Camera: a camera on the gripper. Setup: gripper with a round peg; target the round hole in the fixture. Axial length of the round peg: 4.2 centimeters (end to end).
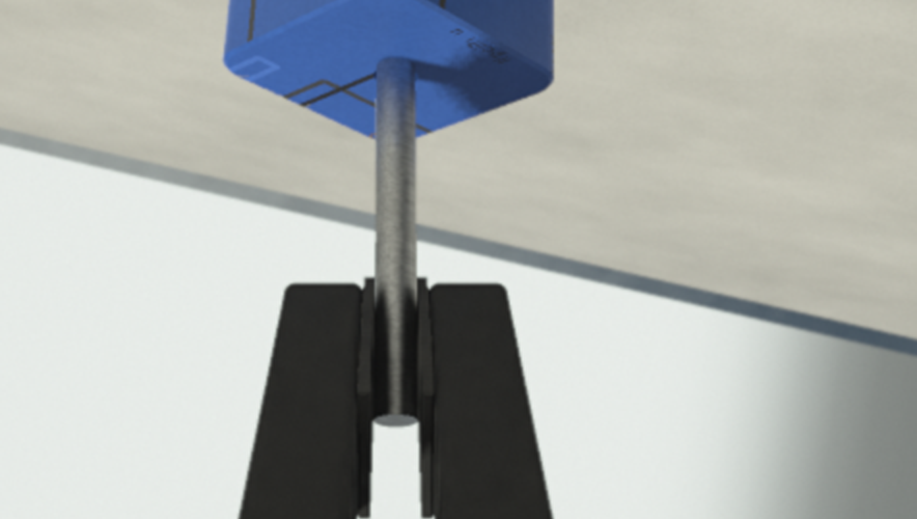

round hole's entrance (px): x=395, y=76
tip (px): x=395, y=68
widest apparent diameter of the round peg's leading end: 39 px
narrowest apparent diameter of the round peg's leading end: 20 px
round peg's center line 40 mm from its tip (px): x=395, y=400
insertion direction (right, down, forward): [0.04, -0.93, 0.37]
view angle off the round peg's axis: 59°
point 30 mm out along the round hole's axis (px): x=383, y=319
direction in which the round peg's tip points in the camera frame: [0.00, -0.91, 0.42]

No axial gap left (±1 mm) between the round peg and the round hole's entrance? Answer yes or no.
yes
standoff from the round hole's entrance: 0.3 mm
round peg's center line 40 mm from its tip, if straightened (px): x=378, y=405
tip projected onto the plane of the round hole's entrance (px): x=395, y=65

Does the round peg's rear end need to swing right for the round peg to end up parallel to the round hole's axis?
no

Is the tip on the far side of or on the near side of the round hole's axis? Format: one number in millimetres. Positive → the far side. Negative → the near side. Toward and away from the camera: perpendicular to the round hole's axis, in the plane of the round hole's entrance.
-2.6

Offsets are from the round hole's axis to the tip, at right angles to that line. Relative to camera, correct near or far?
Far

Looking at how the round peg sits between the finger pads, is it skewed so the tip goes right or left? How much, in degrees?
0°

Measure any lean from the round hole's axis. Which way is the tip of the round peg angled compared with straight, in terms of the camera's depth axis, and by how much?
Away from the camera, 3°

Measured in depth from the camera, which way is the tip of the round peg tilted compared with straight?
Away from the camera
